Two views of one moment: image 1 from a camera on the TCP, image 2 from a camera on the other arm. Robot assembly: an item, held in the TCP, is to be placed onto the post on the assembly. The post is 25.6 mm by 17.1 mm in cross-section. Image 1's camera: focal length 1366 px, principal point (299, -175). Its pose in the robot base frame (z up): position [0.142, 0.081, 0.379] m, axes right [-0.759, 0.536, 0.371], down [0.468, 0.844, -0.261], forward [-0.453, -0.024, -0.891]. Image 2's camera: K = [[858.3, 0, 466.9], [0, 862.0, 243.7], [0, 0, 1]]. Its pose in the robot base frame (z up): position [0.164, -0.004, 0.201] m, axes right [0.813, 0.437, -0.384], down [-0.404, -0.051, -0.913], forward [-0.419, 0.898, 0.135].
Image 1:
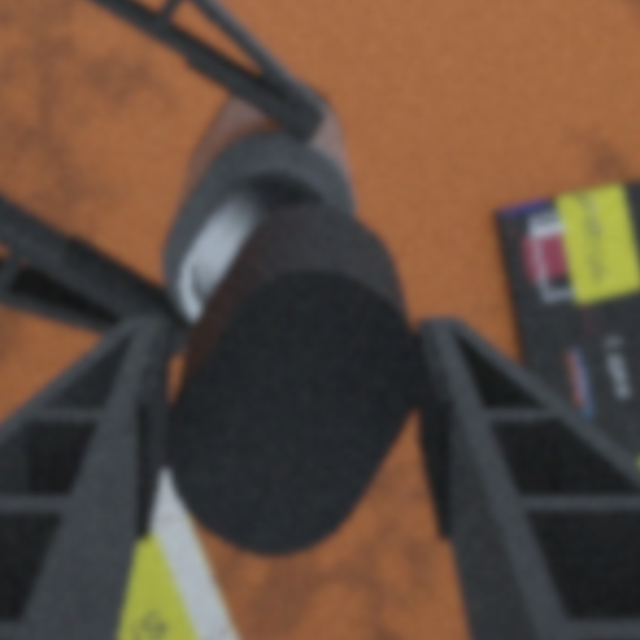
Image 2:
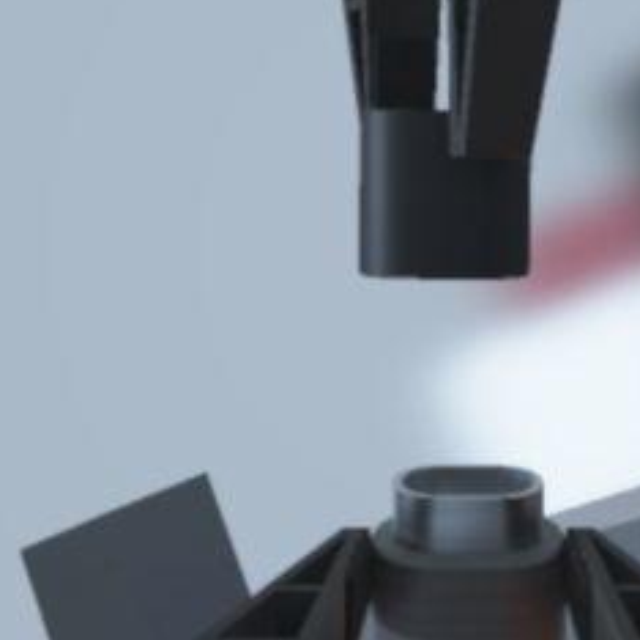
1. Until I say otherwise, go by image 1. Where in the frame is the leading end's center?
(293, 322)

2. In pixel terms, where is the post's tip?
(257, 256)

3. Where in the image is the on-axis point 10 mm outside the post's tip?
(256, 276)

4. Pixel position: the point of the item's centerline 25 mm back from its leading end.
(293, 405)

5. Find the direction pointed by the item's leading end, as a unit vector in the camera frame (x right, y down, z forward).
[-0.01, 0.03, 1.00]

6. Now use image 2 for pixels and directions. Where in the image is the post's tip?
(468, 480)

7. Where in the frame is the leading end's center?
(444, 273)

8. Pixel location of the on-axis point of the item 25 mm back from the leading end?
(445, 127)

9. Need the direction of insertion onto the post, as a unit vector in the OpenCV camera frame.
[0.00, 1.00, 0.06]

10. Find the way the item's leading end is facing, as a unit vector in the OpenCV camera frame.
[-0.01, 1.00, 0.06]

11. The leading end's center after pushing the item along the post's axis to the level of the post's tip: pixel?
(444, 473)

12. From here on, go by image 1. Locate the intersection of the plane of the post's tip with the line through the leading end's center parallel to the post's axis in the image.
(291, 243)

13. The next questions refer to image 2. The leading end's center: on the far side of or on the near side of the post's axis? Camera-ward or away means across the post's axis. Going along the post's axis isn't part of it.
Far side

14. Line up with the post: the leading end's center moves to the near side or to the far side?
Near side

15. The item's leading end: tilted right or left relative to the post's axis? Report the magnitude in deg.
Left, 0.6°

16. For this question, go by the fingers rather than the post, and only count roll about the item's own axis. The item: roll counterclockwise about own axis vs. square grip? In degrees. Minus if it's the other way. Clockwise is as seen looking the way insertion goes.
-31.7

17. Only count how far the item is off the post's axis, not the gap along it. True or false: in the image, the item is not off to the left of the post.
False
